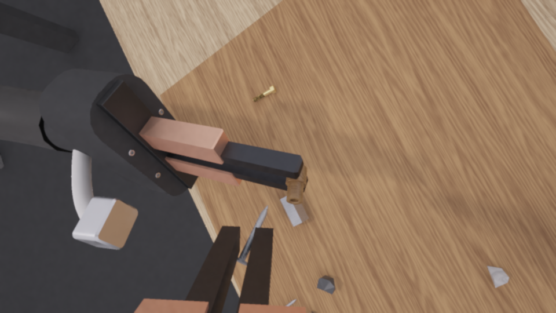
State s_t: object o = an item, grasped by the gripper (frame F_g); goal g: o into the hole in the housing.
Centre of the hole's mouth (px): (294, 201)
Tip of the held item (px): (267, 205)
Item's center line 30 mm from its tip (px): (241, 259)
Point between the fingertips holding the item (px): (248, 237)
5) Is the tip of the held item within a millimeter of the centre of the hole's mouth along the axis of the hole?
No
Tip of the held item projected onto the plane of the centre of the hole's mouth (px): (271, 182)
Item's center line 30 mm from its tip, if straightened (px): (259, 264)
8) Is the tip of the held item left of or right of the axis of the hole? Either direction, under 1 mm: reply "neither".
Left
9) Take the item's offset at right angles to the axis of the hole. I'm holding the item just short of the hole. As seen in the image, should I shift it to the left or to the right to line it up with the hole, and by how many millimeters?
To the right, 15 mm
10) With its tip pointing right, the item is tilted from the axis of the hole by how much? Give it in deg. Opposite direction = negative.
16.9
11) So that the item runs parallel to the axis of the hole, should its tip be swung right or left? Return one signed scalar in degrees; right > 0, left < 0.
-16.9
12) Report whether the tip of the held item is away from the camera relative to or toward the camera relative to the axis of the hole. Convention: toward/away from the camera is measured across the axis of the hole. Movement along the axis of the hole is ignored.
Toward
